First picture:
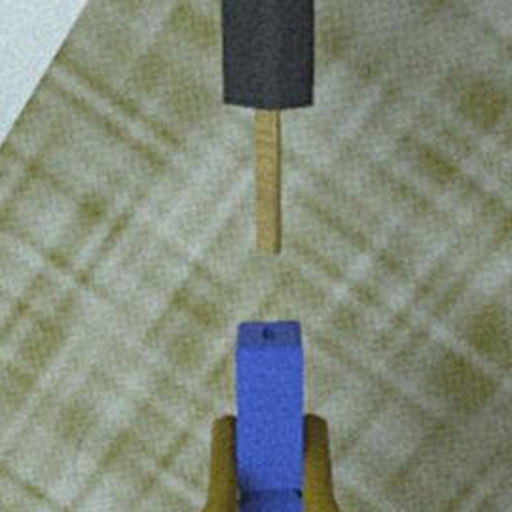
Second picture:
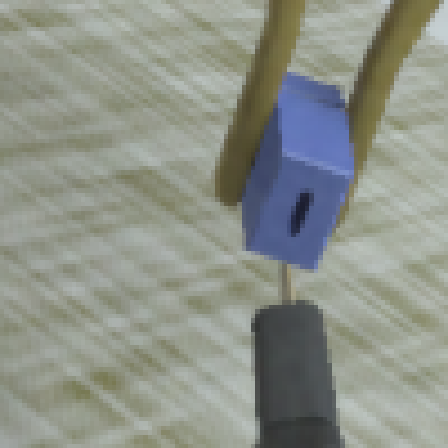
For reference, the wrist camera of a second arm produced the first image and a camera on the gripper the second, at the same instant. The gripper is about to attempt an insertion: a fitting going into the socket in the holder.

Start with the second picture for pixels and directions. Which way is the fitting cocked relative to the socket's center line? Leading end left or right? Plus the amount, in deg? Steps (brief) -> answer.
Leading end at (288, 286)
20 mm back along its center line: (296, 387)
If it were straight, that would be at (296, 387)
The difference has a component of 0.0 px right
At about 11.94 px/mm, that's 0.0 / 11.94 = 0.0 mm
Its back end leans asin(0.0 / 20) = 0° that way
Final answer: 0°

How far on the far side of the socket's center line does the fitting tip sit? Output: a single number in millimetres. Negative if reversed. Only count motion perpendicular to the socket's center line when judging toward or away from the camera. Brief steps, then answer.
The second picture: leading end at (288, 286), socket at (299, 213)
The first picture: leading end at (268, 249), socket at (268, 333)
Let g be the gap along the axis, d the offset away from the second picture's camera, and s the offset to the right in the second picture
s ≈ -1.6 mm
In the second picture it looks 6.5 mm out along the axis: 0.4 g + 0.92 d + 0.01 s = 6.5
In the first picture it looks 9.1 mm out along the axis: 0.96 g + 0.25 d - 0.11 s = 9.1
Solving: g = 8.4 mm, d = 3.4 mm
Final answer: +3.4

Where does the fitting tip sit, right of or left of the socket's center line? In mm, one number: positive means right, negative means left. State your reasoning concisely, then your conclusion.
Leading end at (288, 286), socket at (299, 213)
Gap along the axis ≈ 8.4 mm
Pushed straight in, it lands at (284, 249)
Its miss has a component of 17.5 px left
Scale that way ≈ 10.71 px/mm
Offset = 17.5 / 10.71 = 1.6 mm
Final answer: -1.6

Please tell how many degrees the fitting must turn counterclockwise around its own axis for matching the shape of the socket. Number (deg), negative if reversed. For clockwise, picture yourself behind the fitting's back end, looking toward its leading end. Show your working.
Across its leading end, its midline runs from (282, 287) to (294, 285)
Matched to the socket, that would run from (282, 284) to (293, 288)
So it's rolled about 29° counterclockwise
Final answer: -29
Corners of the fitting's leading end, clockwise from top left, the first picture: (254, 247), (263, 245), (283, 253), (274, 254)
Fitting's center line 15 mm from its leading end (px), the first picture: (267, 108)
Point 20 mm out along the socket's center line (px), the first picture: (267, 146)
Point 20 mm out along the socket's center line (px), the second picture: (308, 305)
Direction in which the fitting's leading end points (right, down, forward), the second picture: [-0.03, -0.48, 0.88]
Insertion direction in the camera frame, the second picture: [-0.03, -0.48, 0.88]
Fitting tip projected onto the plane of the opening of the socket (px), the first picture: (269, 323)

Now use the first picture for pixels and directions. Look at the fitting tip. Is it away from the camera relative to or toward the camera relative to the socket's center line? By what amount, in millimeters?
3.8 mm away
